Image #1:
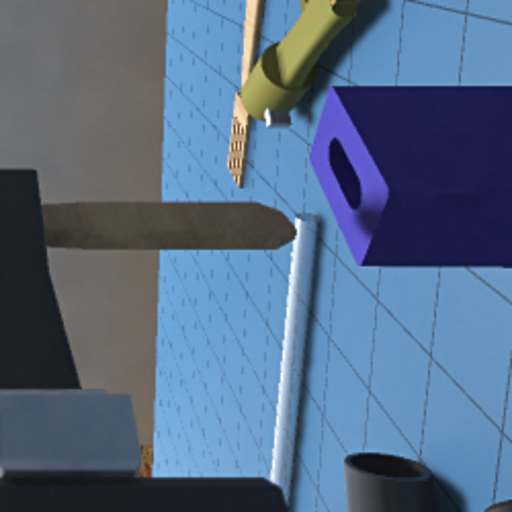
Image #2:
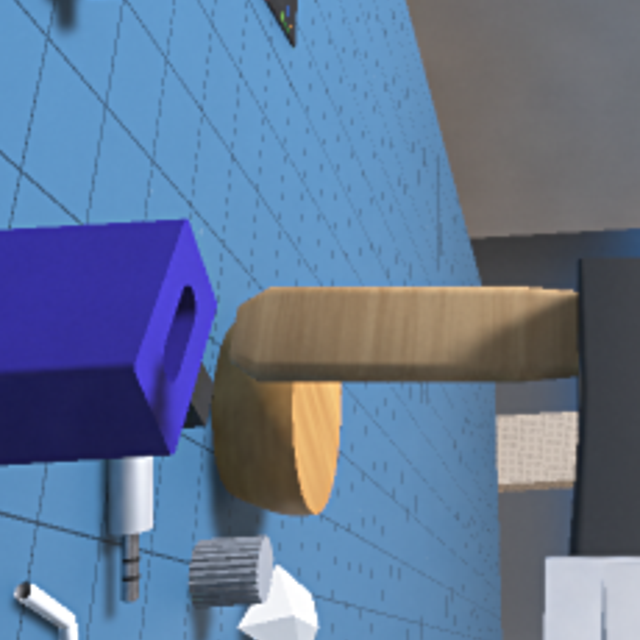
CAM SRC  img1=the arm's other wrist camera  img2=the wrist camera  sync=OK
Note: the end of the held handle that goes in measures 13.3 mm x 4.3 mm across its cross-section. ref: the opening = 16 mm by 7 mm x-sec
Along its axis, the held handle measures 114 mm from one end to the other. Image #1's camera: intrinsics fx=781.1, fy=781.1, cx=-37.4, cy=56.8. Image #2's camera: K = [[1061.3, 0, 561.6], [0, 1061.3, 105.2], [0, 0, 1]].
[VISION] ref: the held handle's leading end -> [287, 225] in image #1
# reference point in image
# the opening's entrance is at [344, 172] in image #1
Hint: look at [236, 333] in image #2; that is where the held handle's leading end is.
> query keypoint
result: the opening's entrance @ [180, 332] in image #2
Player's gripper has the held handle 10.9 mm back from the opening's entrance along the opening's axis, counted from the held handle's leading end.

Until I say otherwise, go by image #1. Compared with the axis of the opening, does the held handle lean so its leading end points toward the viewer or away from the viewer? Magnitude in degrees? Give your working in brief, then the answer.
If it were straight, the held handle would be seen about 71° from end-on
It's seen about 68° from end-on
Its tail end leans 71 - 68 = 3° toward the viewer, so its leading end points away from the viewer
=> Away, 3°
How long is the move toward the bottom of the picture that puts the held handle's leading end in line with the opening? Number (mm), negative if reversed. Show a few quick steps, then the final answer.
Leading end at [287, 225], opening at [344, 172]
Gap along the axis ≈ 10.9 mm
Pushed straight in, it lands at [348, 225]
Its miss has a component of 52.6 px toward the bottom of the picture
Scale that way ≈ 5.55 px/mm
Offset = 52.6 / 5.55 = 9.5 mm
=> -9.5
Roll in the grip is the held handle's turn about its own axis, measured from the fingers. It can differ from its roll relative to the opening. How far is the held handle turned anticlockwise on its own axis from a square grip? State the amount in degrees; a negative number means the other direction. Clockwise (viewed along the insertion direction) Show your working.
Across its leading end, its midline runs from [286, 231] to [288, 218]
Square in the fingers, that would run from [285, 229] to [289, 220]
So it's rolled about 21° anticlockwise
=> 21
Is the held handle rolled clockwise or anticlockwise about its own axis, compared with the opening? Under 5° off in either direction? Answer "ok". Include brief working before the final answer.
Across its leading end, its midline runs from [286, 231] to [288, 218]
Matched to the opening, that would run from [285, 229] to [289, 220]
So it's rolled about 20° anticlockwise
=> Anticlockwise
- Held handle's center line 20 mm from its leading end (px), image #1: [178, 225]
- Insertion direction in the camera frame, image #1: [1.00, -0.01, -0.06]
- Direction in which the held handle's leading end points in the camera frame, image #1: [1.00, 0.00, 0.00]
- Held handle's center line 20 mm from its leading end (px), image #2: [384, 333]
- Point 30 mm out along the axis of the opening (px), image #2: [389, 320]
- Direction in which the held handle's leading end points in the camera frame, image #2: [-1.00, 0.00, 0.00]
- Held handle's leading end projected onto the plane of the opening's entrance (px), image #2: [155, 338]
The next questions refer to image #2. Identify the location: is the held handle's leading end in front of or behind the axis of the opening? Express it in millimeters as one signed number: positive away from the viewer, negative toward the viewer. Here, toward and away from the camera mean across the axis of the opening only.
-9.5
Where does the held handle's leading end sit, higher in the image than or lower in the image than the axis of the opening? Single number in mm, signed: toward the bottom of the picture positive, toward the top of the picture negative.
0.6
